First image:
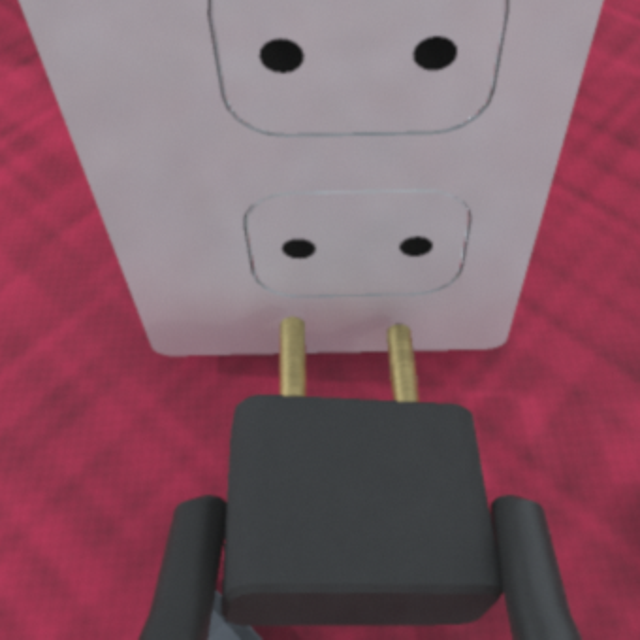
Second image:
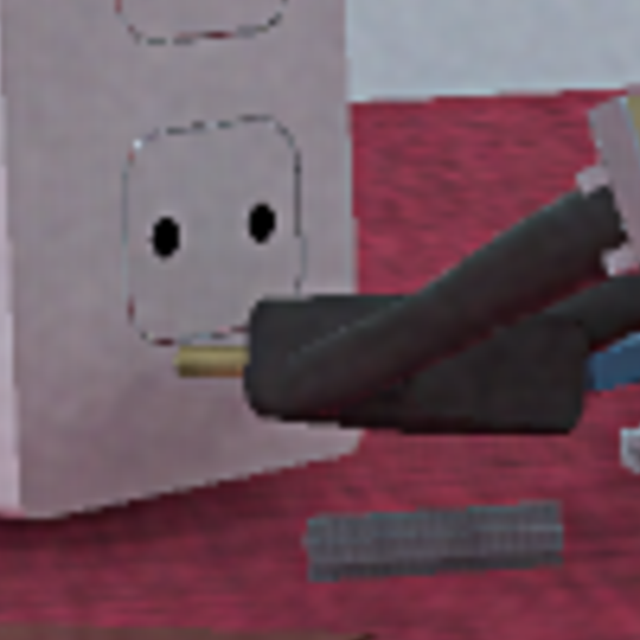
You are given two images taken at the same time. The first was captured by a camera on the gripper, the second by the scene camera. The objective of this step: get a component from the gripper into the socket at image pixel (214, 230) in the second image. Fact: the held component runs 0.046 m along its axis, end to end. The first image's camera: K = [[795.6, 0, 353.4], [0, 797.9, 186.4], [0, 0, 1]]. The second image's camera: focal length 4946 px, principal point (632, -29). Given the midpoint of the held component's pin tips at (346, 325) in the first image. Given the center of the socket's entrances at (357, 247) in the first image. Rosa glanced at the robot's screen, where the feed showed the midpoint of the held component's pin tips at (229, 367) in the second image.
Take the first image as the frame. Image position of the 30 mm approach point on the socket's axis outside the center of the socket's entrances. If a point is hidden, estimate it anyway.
(363, 424)
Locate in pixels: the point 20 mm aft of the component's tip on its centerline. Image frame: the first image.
(352, 431)
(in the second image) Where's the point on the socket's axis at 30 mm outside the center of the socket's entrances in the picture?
(385, 237)
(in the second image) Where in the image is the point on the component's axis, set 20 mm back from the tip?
(345, 366)
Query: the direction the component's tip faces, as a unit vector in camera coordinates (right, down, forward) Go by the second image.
[-0.81, 0.05, 0.58]
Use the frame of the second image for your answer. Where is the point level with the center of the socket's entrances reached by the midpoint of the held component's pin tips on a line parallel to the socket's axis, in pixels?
(209, 366)
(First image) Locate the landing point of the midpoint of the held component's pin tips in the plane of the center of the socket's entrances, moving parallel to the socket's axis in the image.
(345, 308)
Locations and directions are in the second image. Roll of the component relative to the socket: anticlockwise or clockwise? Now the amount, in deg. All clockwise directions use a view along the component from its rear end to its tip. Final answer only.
12° clockwise
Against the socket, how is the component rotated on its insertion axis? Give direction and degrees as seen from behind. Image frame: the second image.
Clockwise 12°
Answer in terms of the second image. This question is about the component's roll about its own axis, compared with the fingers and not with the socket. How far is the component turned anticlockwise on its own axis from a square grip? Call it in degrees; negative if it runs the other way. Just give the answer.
-11
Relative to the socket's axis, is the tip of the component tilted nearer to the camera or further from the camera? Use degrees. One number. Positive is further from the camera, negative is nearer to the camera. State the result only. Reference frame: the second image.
-1
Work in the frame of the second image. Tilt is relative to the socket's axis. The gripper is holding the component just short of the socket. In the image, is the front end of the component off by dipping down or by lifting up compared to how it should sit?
down
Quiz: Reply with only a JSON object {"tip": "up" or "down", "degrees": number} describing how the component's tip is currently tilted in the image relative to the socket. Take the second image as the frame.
{"tip": "down", "degrees": 3}
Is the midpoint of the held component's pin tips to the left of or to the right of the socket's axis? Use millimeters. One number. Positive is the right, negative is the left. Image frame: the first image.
-2.3
